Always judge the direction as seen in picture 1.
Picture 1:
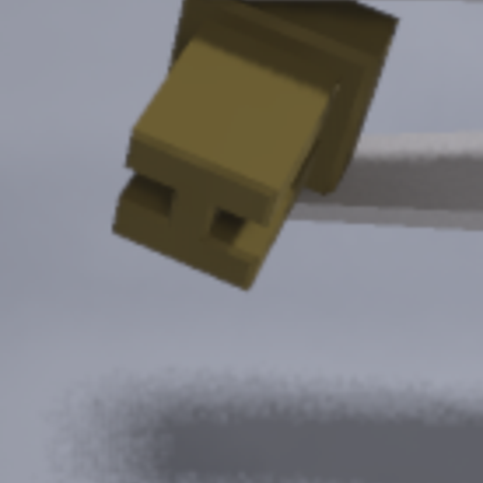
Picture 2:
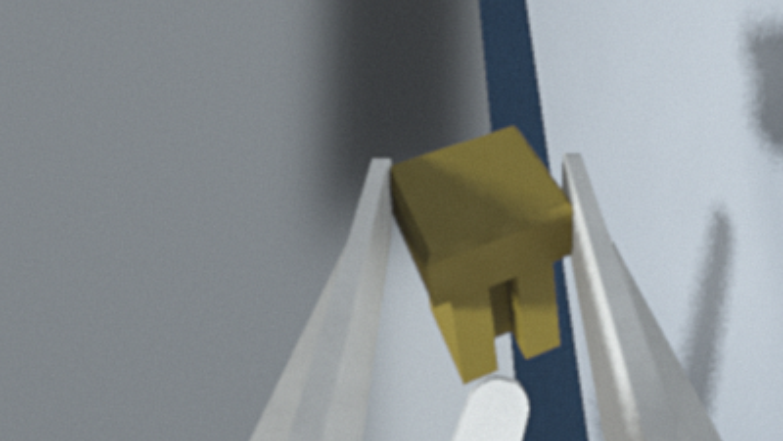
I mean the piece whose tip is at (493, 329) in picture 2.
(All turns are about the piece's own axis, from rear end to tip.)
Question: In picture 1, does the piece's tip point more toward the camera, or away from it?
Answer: Toward
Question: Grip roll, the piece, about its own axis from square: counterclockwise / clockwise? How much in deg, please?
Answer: Clockwise, 20°
